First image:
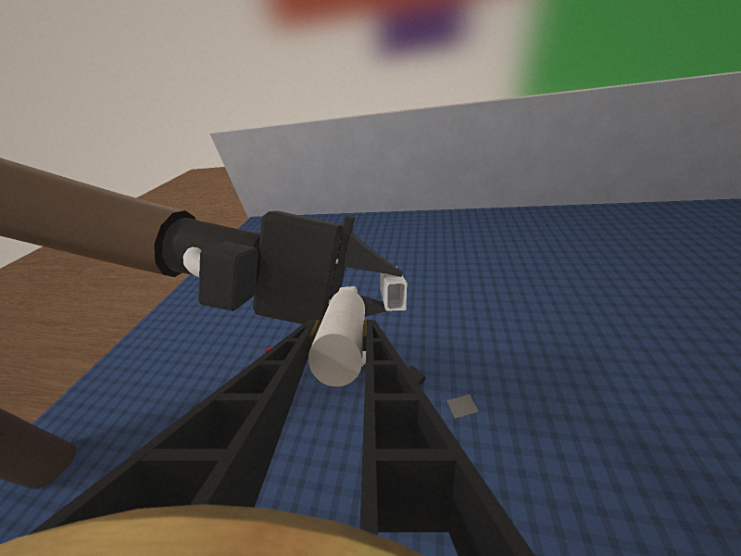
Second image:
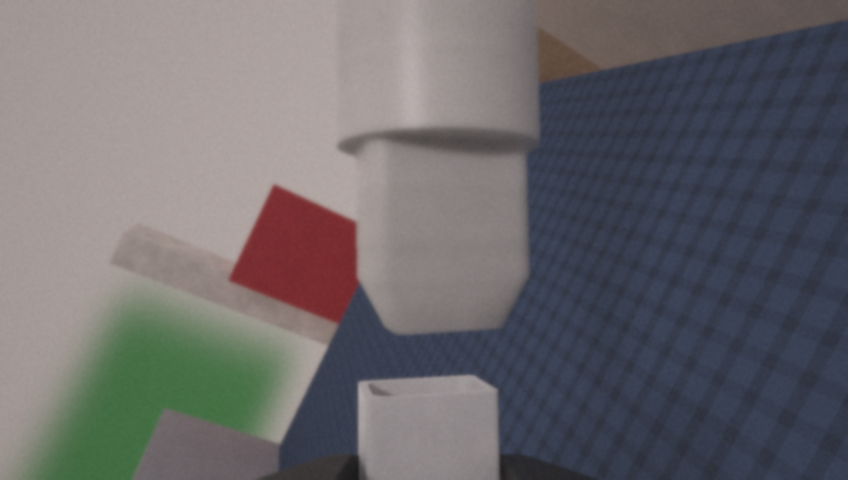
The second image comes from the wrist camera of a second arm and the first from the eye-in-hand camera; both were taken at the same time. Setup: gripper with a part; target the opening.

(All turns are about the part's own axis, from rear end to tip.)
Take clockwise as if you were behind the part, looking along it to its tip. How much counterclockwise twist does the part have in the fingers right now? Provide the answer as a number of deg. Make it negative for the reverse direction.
4
